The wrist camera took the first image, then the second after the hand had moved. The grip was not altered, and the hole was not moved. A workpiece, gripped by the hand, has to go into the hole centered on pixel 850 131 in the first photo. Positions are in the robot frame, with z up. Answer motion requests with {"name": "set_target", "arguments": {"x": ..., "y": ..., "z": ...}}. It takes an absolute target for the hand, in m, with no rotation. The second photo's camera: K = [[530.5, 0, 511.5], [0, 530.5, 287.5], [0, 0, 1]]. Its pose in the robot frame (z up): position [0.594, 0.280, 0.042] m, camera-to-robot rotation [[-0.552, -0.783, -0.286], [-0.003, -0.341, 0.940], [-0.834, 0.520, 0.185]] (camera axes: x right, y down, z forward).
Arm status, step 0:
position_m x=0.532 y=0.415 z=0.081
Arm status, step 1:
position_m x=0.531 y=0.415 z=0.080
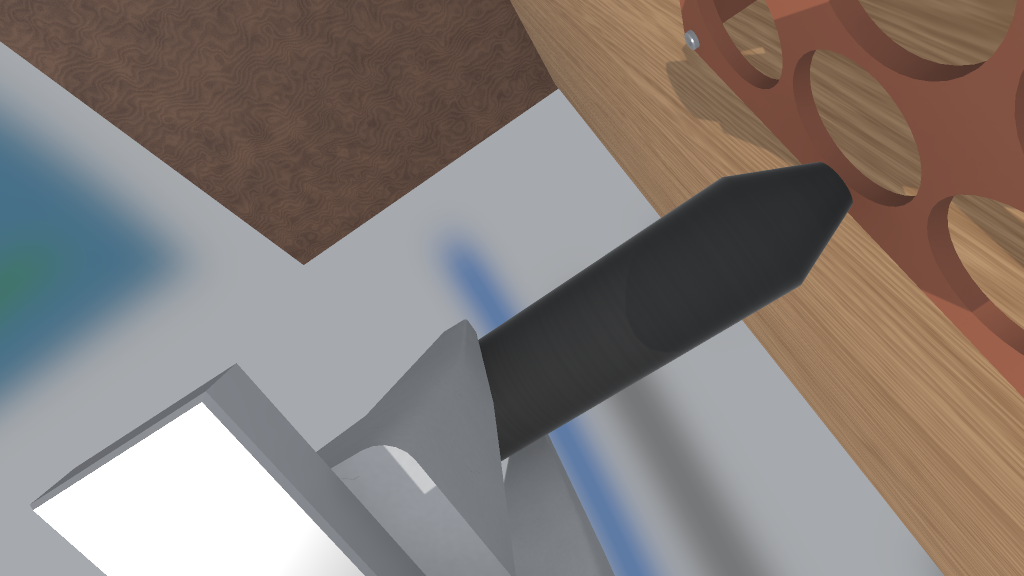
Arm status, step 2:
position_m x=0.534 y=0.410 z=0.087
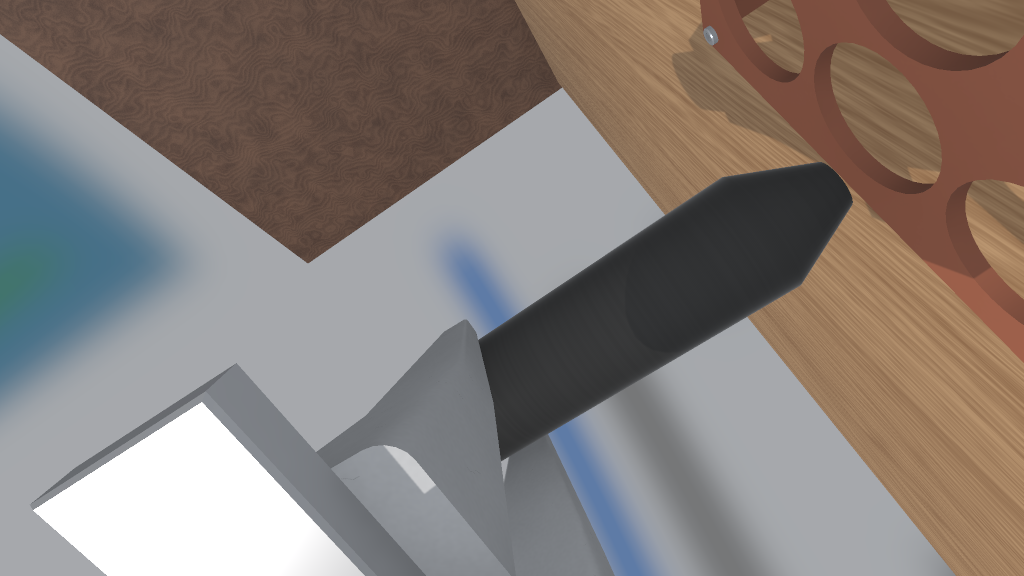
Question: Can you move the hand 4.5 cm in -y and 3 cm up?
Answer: {"name": "set_target", "arguments": {"x": 0.534, "y": 0.365, "z": 0.117}}
